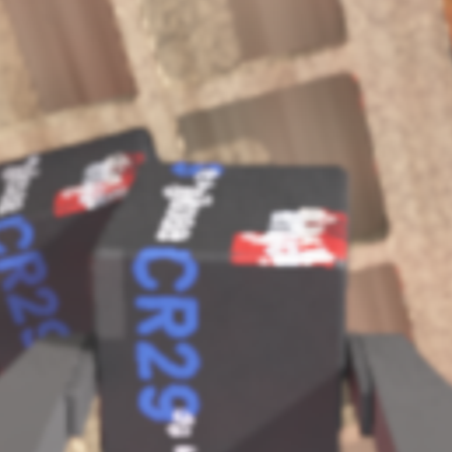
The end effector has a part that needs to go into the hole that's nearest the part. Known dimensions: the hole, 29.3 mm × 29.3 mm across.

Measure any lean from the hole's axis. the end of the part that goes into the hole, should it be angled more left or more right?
left

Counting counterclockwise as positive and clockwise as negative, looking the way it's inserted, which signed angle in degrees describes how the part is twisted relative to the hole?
-14°

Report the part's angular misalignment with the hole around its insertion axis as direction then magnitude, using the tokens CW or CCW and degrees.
CW 14

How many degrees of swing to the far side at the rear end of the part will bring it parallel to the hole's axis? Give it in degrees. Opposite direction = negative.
4

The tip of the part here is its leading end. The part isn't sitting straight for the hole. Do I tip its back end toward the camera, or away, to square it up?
Away
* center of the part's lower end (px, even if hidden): (242, 261)
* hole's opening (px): (285, 180)
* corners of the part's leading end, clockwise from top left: (142, 164), (343, 168), (337, 352), (149, 346)
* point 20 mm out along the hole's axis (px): (295, 228)
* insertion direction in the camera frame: [-0.04, -0.47, 0.88]
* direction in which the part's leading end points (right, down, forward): [0.08, -0.42, 0.91]
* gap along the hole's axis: 29.9 mm
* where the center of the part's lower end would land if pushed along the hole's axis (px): (234, 184)
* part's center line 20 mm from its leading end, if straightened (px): (249, 327)
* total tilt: 8 degrees
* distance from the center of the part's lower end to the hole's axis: 8.0 mm
